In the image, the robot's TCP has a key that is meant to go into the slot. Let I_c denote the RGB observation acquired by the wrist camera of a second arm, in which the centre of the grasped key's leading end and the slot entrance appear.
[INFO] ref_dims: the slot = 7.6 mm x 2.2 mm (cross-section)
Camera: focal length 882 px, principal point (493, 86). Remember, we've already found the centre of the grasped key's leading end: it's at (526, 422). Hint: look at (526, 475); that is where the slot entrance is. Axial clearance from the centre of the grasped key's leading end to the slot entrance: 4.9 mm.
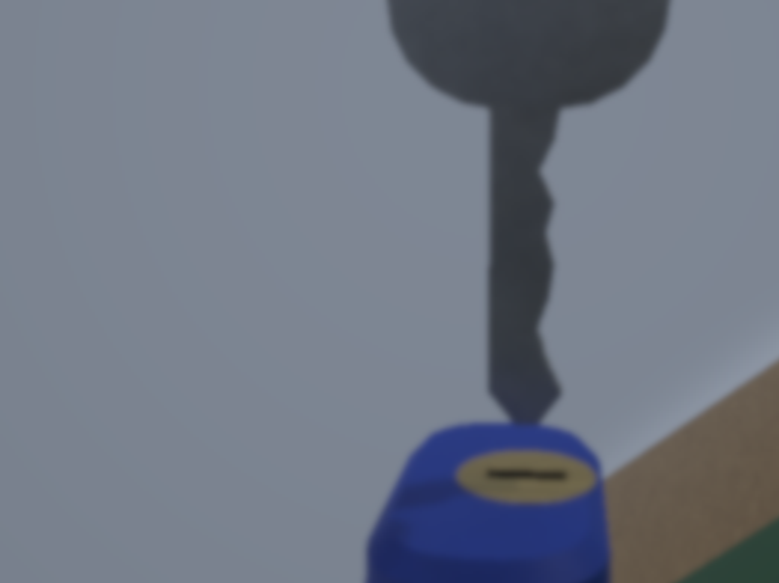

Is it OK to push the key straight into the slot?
Yes. It's lined up and straight, so guide it straight in.
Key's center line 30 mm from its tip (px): (527, 108)
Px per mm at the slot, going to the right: 10.5
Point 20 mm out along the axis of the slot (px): (526, 263)
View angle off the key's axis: 72.8°
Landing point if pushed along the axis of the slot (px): (526, 475)
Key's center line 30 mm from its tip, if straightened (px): (527, 108)
